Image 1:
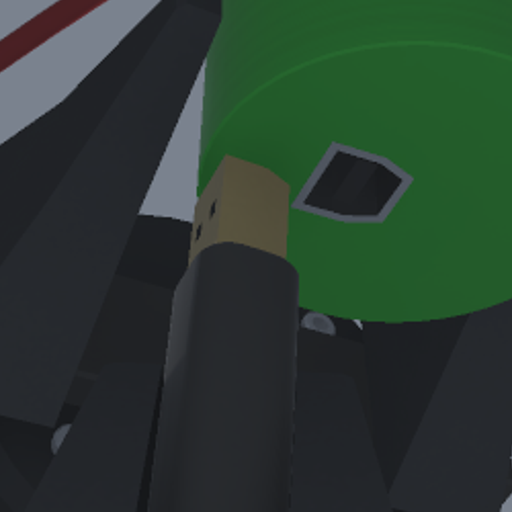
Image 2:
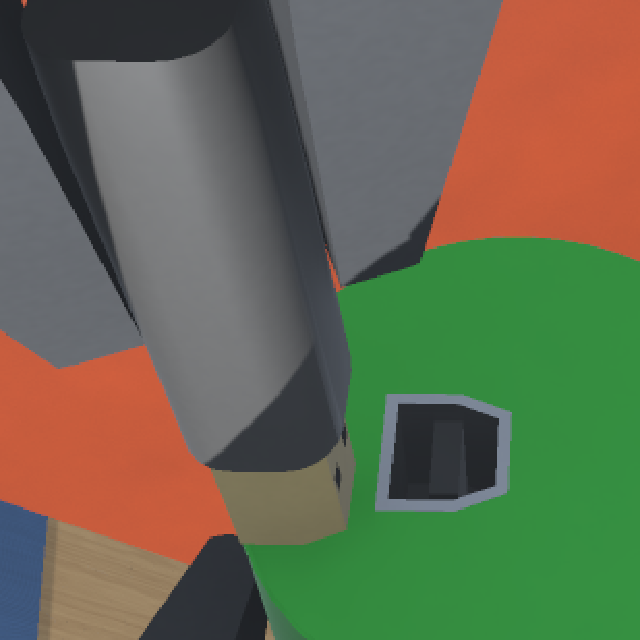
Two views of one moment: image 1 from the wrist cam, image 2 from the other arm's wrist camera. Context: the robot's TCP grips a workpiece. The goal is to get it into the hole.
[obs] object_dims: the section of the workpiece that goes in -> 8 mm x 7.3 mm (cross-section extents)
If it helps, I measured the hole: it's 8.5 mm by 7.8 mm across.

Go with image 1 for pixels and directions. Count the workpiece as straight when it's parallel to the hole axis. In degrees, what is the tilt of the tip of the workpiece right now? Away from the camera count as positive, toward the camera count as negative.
+2°

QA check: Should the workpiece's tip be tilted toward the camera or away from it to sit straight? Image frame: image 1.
The tip should be tilted 2° toward the camera.

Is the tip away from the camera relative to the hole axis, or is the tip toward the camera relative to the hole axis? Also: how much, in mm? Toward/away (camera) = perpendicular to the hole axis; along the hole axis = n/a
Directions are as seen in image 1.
0 mm

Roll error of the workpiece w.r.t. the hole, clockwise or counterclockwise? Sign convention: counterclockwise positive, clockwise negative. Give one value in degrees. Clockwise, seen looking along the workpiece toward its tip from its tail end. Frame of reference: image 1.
-1

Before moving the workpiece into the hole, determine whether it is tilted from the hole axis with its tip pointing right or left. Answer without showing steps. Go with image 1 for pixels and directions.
Right

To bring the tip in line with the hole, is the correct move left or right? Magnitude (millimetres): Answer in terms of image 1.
Right, 11 mm

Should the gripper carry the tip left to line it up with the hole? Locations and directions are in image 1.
No
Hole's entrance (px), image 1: (355, 187)
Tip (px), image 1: (244, 189)
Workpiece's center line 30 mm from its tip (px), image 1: (223, 448)
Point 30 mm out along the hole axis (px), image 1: (364, 449)
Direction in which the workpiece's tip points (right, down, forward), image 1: [-0.01, -0.70, 0.72]
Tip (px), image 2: (301, 497)
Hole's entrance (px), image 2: (445, 451)
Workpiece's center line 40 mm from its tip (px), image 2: (172, 89)
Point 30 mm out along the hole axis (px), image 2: (421, 179)
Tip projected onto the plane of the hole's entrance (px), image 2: (302, 499)
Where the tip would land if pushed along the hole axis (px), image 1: (244, 187)
